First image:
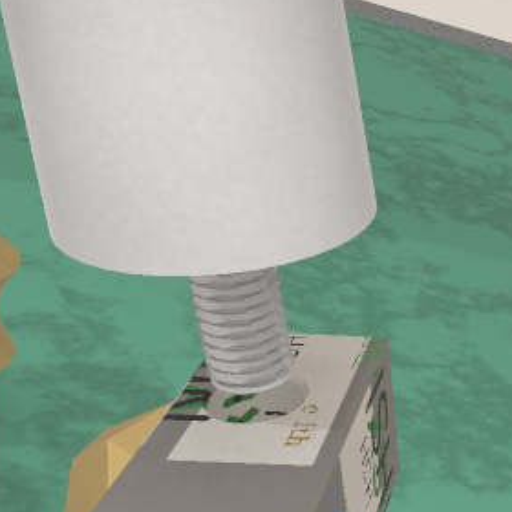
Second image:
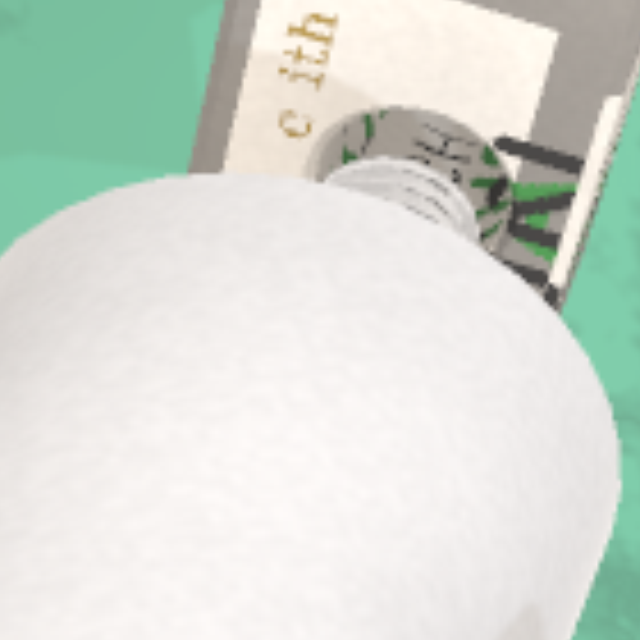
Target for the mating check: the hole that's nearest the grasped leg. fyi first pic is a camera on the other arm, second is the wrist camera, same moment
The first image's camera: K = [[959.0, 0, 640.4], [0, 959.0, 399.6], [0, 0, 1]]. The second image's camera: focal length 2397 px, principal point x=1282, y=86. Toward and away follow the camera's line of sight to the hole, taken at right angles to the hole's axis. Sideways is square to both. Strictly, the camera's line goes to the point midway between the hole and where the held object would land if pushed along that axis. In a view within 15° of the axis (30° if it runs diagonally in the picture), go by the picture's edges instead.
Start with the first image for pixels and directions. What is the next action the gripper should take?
It's lined up and straight, so slide it straight in.
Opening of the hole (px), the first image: x=255, y=395
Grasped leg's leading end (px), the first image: x=252, y=375
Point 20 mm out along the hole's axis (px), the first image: x=229, y=246
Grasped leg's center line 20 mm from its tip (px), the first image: x=223, y=222
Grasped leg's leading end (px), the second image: x=397, y=222
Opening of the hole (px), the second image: x=411, y=196
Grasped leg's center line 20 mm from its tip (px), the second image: x=295, y=433
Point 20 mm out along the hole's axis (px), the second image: x=311, y=399
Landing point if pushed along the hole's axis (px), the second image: x=410, y=195
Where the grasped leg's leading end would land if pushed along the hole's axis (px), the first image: x=256, y=395

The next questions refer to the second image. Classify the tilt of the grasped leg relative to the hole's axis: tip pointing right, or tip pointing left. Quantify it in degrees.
0°
